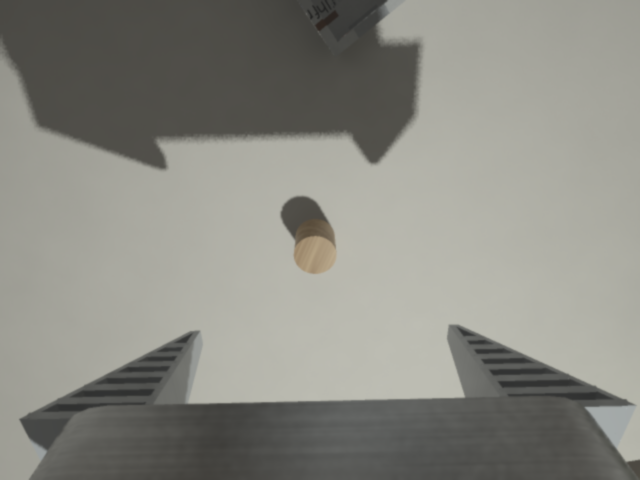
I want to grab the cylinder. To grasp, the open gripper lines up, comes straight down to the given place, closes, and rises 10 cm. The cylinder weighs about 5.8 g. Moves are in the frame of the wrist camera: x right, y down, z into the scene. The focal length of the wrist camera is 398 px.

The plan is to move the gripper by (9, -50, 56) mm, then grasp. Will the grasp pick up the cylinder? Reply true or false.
false

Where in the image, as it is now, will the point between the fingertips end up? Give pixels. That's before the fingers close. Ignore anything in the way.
(338, 220)
